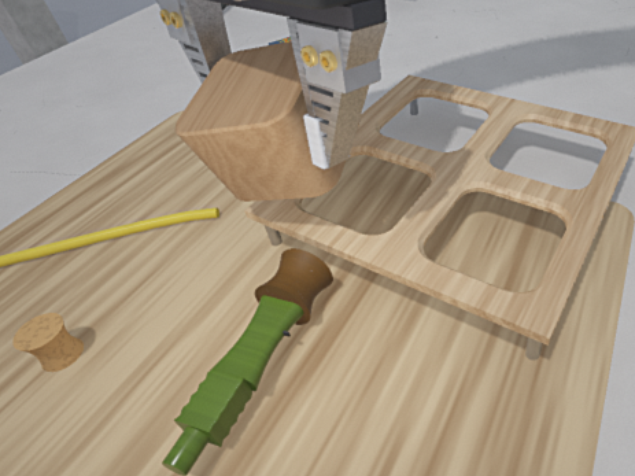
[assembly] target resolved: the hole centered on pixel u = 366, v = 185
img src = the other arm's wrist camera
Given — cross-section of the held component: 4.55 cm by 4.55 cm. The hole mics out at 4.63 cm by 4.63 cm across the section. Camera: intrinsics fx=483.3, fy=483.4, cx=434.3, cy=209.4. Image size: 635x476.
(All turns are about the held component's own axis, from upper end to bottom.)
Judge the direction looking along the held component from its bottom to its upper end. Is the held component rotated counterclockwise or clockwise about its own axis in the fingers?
clockwise

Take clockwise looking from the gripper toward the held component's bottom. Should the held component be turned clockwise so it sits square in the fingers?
yes

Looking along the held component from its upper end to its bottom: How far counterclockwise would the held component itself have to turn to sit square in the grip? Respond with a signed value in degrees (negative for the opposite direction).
-29

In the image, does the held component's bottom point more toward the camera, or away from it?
away
